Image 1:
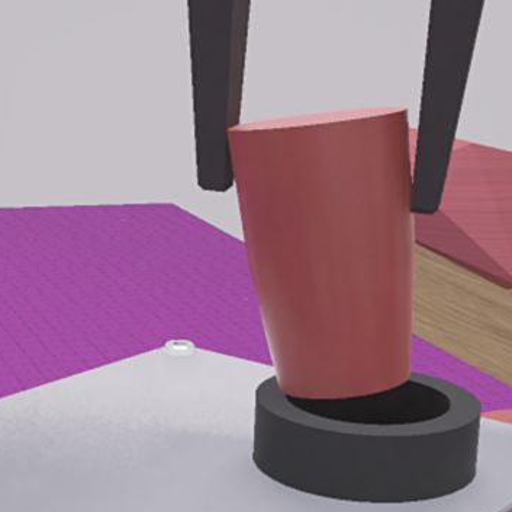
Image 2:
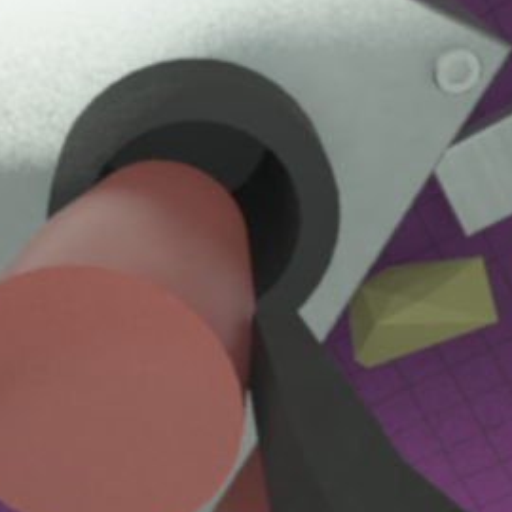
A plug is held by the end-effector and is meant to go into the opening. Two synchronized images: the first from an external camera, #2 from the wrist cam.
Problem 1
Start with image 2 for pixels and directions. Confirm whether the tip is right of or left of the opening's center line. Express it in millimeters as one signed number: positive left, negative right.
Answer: 4
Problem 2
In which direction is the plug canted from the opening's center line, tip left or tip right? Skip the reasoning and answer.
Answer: Right
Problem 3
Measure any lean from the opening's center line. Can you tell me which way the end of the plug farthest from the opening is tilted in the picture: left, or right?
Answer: Left
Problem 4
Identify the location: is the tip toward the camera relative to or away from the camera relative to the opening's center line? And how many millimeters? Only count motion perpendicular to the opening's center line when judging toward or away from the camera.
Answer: Away, 1 mm
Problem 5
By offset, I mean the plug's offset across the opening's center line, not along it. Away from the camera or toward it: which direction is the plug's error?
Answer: Away from the camera.
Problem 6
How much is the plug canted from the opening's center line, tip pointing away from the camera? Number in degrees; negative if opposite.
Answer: 2
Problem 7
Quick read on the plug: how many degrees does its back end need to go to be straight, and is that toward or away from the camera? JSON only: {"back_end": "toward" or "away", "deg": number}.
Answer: {"back_end": "away", "deg": 2}
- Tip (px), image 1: (344, 380)
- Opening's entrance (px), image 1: (367, 397)
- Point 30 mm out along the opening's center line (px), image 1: (378, 227)
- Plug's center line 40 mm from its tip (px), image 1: (319, 148)
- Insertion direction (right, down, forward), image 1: [-0.04, 0.97, 0.25]
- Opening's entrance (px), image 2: (191, 225)
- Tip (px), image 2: (161, 243)
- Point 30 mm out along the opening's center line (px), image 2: (199, 327)
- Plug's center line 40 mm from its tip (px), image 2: (98, 385)
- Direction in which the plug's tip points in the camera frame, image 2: [0.23, -0.45, 0.87]
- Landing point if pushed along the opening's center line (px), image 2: (161, 234)
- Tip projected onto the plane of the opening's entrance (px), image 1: (343, 397)
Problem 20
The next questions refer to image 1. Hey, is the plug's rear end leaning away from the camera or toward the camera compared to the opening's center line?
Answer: Away
